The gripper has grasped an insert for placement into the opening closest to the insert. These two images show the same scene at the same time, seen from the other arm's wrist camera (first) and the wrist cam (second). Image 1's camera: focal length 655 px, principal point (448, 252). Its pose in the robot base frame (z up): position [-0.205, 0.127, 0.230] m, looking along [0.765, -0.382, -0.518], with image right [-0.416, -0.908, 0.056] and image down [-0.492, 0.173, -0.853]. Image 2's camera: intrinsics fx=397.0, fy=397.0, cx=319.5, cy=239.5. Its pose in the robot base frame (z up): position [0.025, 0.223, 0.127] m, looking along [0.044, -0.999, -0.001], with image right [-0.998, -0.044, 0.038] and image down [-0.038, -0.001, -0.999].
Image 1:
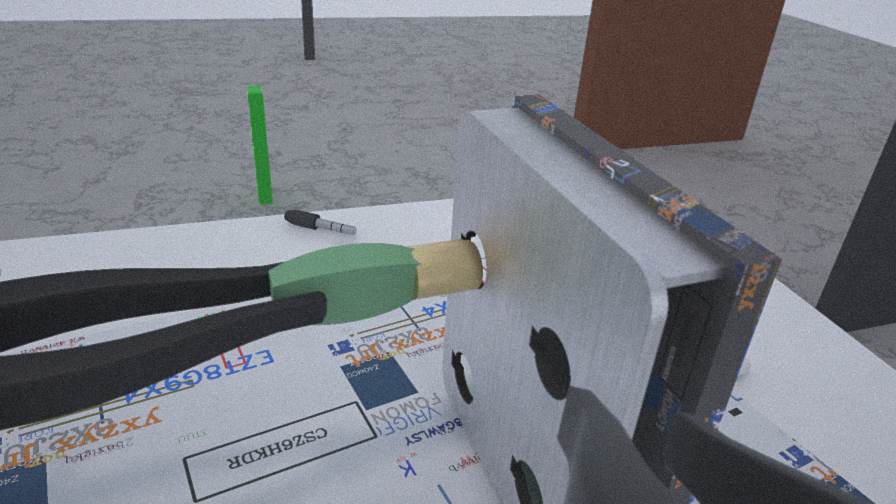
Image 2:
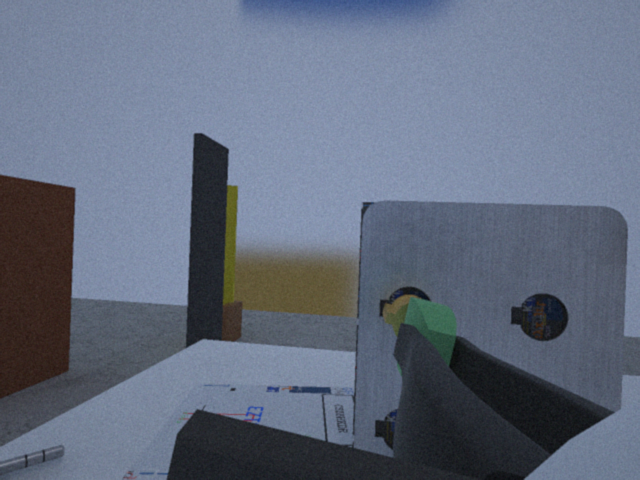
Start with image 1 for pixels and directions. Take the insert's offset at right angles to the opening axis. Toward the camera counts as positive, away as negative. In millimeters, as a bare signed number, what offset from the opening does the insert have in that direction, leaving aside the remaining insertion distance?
-1.3
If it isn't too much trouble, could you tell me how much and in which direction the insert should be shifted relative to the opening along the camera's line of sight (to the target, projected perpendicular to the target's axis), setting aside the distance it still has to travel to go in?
1.3 mm toward the camera
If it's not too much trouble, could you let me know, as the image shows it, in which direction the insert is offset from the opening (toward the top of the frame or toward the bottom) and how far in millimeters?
Toward the bottom of the frame, 1.8 mm
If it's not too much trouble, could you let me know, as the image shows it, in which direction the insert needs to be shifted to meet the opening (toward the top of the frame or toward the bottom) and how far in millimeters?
Toward the top of the frame, 1.8 mm
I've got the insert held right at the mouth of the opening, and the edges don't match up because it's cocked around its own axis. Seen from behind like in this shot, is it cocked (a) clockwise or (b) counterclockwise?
a
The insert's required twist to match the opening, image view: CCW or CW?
CCW
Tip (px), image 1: (473, 264)
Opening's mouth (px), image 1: (474, 259)
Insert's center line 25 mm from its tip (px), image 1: (413, 273)
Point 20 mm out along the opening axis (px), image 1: (426, 267)
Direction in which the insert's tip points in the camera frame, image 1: [0.94, -0.14, 0.33]
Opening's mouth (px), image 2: (409, 309)
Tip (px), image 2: (409, 314)
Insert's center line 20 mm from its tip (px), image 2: (413, 321)
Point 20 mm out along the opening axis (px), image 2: (413, 317)
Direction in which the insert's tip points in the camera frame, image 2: [0.12, 0.00, 0.99]
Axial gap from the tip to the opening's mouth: 0.2 mm
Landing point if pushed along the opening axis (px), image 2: (409, 313)
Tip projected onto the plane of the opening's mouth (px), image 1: (473, 264)
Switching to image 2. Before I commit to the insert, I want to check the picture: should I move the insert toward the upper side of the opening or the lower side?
Move it toward the upper side in the picture.
